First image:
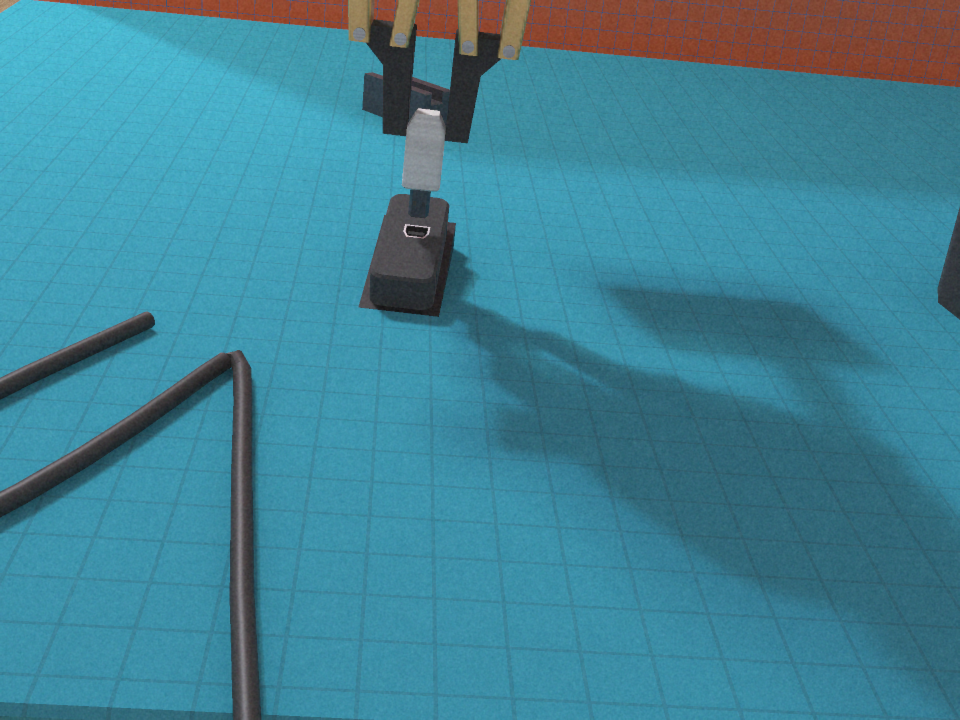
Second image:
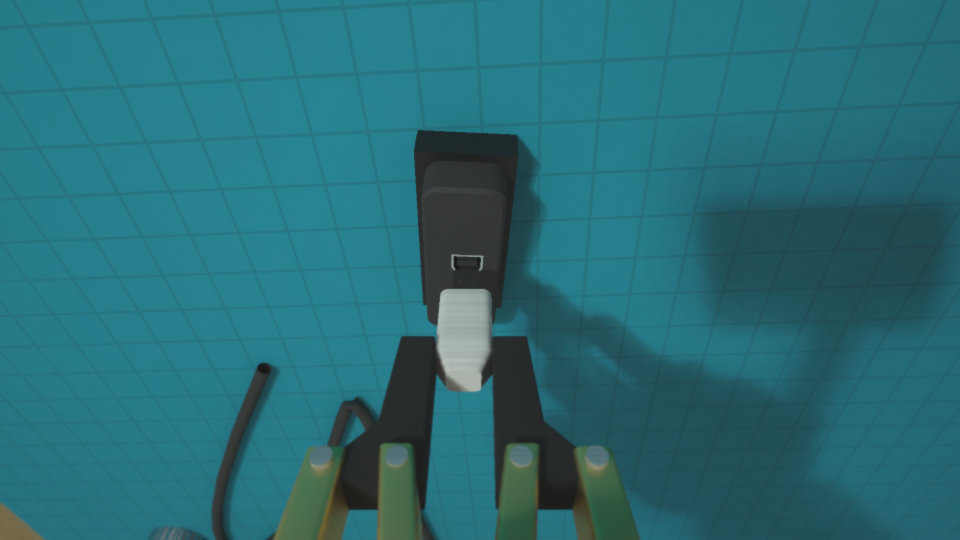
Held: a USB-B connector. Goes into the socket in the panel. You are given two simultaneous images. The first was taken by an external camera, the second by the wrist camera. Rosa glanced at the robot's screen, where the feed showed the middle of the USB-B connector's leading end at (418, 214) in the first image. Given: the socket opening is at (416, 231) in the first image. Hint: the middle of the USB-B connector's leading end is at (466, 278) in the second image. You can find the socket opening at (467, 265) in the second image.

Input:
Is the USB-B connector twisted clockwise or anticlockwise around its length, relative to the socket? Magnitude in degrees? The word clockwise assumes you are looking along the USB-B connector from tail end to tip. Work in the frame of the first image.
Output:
Anticlockwise, 2.5 degrees
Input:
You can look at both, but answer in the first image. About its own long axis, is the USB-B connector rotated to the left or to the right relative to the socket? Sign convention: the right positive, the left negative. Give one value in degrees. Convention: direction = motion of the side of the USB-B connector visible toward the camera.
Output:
+2.5
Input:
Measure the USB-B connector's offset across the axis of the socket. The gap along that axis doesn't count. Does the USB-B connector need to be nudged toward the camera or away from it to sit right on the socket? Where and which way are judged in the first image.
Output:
Toward it
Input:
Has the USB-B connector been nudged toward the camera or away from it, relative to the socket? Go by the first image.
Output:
Away from it
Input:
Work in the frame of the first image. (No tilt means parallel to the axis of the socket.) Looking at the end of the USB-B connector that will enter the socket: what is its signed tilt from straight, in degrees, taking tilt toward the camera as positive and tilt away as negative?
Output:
10.0°
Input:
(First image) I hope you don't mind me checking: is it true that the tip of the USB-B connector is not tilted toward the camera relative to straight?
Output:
No
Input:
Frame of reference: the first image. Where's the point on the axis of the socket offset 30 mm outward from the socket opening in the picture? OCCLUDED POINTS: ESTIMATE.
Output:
(421, 163)
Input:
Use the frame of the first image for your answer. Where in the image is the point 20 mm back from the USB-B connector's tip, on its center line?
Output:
(422, 165)
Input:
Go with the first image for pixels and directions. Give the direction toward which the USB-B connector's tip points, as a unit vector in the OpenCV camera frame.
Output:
[-0.11, 0.89, 0.43]
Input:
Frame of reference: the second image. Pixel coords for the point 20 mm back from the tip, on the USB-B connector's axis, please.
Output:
(465, 323)
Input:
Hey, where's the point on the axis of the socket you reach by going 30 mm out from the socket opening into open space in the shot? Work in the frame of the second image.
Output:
(463, 342)
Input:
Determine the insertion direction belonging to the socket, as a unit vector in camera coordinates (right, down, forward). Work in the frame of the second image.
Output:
[0.02, -0.74, 0.67]
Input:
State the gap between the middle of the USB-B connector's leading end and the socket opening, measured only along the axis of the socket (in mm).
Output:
7.0 mm
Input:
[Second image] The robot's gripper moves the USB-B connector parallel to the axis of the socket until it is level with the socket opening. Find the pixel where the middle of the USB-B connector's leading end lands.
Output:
(467, 262)
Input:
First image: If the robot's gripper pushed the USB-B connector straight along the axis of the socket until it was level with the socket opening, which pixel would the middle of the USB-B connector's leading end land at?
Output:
(417, 230)
